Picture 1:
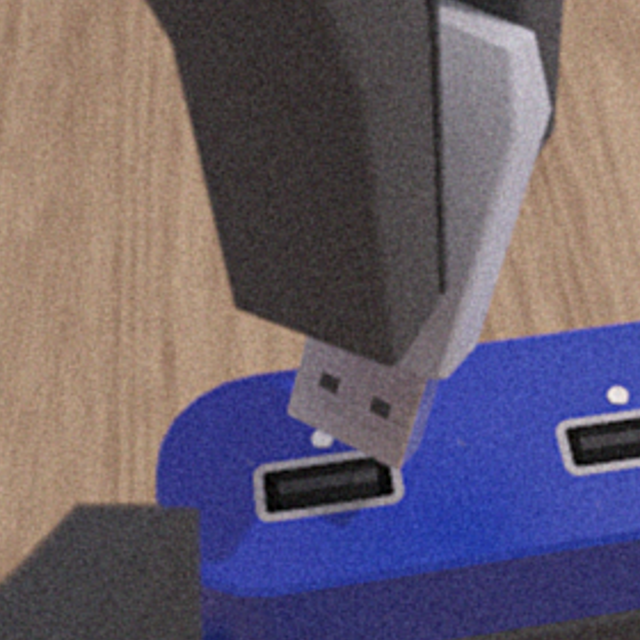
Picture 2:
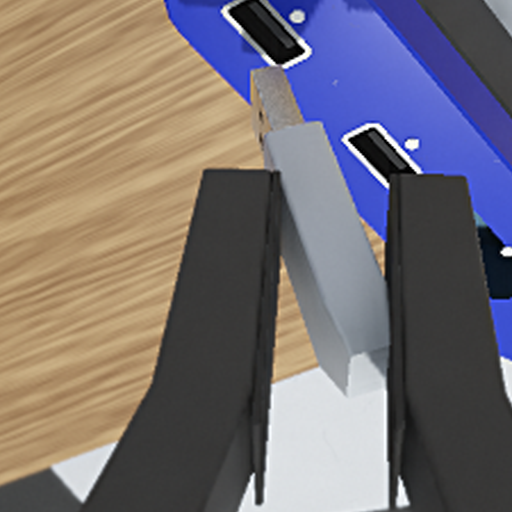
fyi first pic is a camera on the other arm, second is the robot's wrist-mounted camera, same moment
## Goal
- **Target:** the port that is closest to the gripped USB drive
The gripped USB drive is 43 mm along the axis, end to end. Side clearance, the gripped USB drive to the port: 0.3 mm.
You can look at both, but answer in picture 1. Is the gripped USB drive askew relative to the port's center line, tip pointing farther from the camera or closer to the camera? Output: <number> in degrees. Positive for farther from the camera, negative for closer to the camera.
-12
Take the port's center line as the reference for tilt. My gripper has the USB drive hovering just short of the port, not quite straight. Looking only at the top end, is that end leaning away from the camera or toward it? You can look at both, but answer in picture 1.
Away from the camera.
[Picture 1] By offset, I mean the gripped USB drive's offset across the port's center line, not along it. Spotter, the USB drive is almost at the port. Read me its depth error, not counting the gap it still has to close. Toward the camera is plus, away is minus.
+1.4 mm
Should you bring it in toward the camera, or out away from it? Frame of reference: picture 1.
Out away from it
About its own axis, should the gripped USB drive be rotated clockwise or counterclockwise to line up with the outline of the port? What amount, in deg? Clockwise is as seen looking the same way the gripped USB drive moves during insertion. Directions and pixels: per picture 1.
36° counterclockwise
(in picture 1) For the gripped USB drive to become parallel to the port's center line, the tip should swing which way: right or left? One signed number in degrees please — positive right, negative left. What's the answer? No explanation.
17
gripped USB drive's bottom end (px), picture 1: (352, 431)
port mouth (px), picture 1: (328, 483)
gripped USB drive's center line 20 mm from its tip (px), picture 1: (402, 254)
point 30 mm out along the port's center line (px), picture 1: (302, 276)
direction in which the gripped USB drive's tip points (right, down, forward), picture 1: [-0.26, 0.84, 0.48]
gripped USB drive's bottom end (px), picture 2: (266, 94)
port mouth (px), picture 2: (267, 31)
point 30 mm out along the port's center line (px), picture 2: (250, 187)
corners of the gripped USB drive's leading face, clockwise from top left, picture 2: (249, 69), (281, 61), (281, 118), (250, 125)
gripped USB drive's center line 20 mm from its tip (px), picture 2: (309, 210)
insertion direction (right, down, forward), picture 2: [0.01, -0.61, 0.79]
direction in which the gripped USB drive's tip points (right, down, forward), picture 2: [-0.32, -0.68, 0.66]
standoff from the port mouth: 9.7 mm
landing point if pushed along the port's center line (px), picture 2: (270, 48)
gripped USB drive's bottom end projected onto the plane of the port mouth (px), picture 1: (359, 492)
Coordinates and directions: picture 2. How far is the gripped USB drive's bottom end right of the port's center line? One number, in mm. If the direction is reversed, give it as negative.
0.8
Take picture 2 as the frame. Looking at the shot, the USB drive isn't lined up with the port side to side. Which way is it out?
Right
